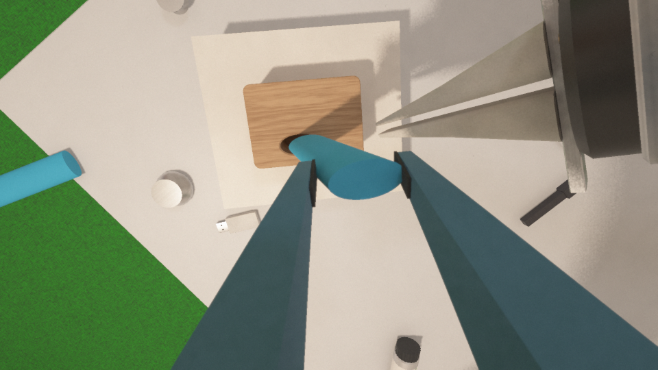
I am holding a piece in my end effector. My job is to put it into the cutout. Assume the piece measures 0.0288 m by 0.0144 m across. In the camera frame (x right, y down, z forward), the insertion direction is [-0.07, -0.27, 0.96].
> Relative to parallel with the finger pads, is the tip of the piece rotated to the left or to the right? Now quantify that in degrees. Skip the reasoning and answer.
Left, 15 degrees
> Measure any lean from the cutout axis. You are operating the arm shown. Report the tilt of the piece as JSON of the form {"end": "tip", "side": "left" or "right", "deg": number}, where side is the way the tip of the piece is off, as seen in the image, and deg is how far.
{"end": "tip", "side": "left", "deg": 10}
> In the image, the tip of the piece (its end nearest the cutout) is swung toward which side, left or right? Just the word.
left
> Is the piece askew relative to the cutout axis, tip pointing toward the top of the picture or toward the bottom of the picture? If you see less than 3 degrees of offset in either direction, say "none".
none
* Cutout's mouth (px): (300, 144)
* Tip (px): (309, 145)
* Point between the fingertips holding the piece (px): (354, 163)
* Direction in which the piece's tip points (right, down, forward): [-0.25, -0.25, 0.94]
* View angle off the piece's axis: 12 degrees
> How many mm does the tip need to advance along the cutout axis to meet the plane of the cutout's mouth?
Can't tell exactly when looking along the axis: probably 0 to 18 mm. A look from the side would help.
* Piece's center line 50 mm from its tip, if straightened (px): (309, 156)
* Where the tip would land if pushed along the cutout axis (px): (309, 143)
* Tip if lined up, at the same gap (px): (299, 146)
